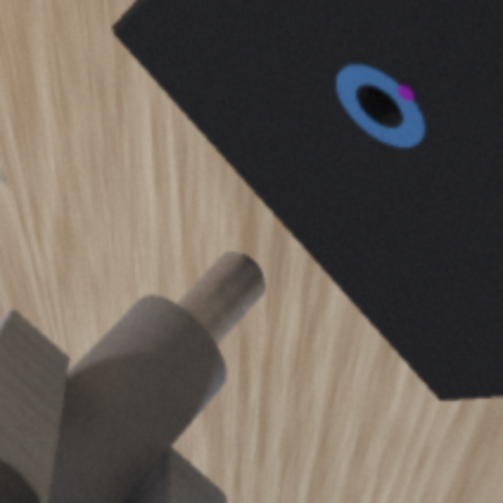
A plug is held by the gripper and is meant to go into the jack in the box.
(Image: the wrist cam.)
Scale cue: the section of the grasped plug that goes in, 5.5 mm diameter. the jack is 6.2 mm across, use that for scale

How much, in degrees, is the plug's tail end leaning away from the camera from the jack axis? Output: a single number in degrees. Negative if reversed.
-9
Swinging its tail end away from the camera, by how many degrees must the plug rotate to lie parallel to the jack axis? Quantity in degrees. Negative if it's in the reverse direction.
9
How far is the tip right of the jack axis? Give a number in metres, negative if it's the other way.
0.0011
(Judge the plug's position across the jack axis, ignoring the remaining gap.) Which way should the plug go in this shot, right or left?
It should go left.
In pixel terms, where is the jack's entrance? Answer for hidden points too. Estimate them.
(379, 106)
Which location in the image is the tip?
(247, 268)
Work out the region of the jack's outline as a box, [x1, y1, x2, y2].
[356, 83, 403, 128]
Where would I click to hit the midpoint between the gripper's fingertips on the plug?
(66, 463)
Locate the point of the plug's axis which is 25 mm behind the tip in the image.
(80, 451)
